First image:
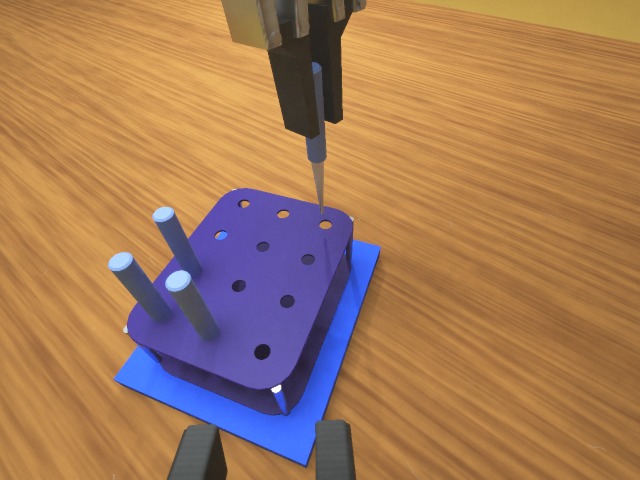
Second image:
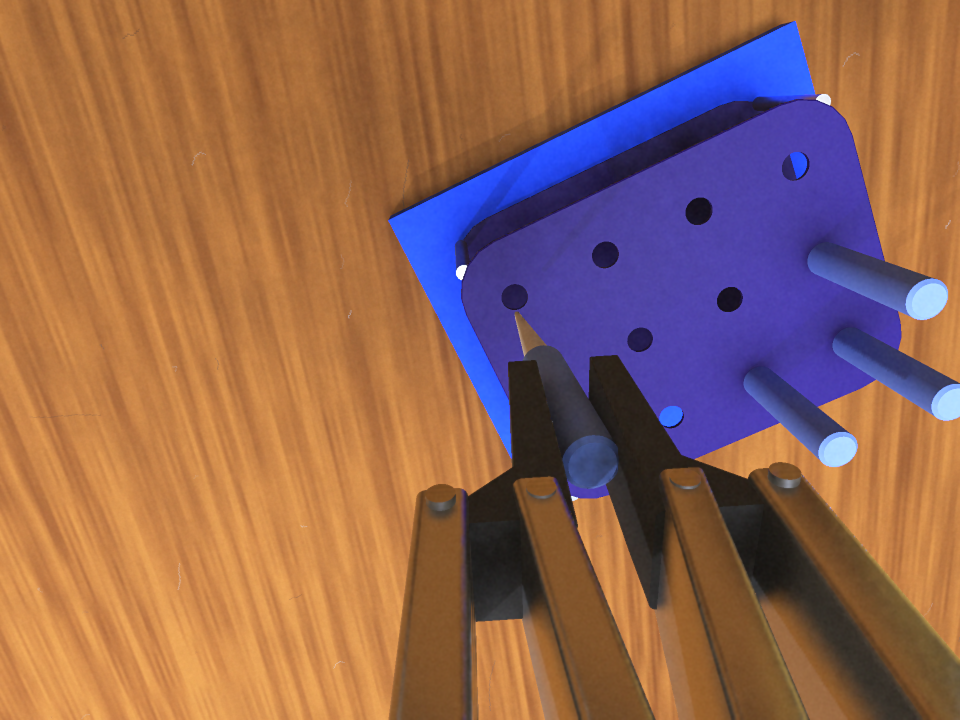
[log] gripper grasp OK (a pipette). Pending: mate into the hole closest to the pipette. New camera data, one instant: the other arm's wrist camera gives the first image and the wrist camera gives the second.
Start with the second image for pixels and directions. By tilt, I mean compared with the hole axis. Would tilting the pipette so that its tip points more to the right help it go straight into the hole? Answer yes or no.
yes
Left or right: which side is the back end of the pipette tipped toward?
Right
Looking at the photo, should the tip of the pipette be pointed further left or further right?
It should be pointed further right.
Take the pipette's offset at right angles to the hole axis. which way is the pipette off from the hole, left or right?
left
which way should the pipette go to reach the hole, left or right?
right
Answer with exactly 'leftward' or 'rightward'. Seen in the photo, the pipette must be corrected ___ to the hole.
rightward
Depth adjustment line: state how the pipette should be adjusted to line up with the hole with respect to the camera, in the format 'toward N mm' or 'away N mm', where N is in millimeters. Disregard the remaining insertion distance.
toward 2.9 mm
